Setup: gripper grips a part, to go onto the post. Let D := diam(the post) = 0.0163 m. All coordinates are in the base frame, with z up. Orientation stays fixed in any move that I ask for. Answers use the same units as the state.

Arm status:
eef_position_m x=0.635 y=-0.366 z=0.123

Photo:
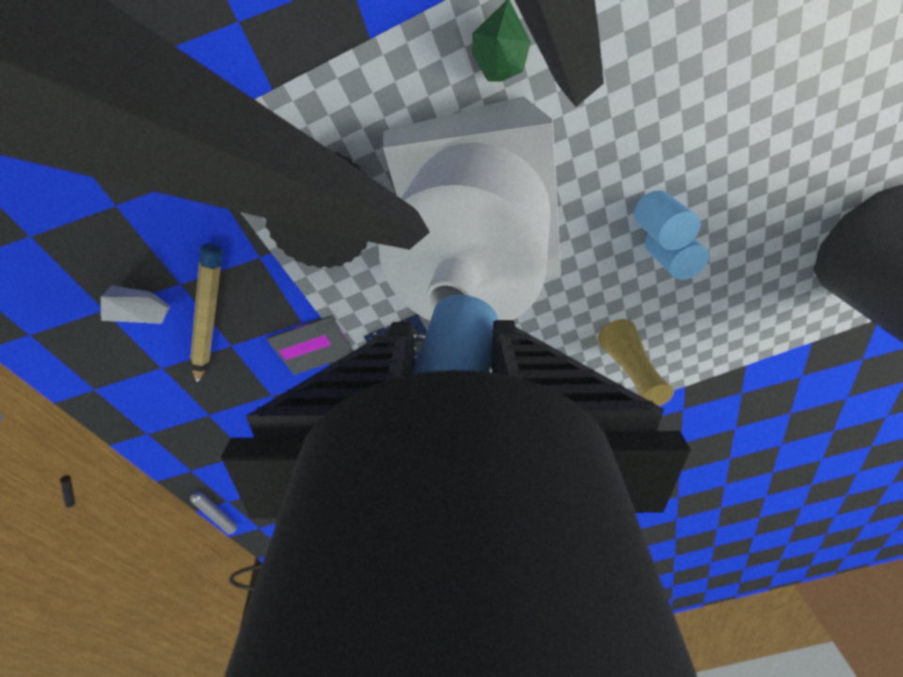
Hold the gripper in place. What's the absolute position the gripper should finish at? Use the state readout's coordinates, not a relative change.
x=0.635 y=-0.366 z=0.123
